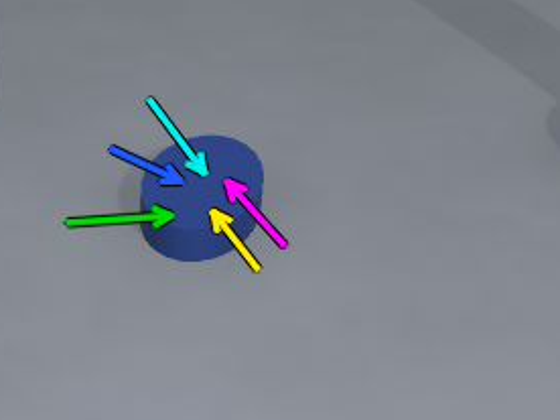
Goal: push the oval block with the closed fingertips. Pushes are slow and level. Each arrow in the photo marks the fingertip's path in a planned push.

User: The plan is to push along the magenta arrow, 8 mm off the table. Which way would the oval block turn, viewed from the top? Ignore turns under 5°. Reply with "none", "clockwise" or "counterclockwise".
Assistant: counterclockwise
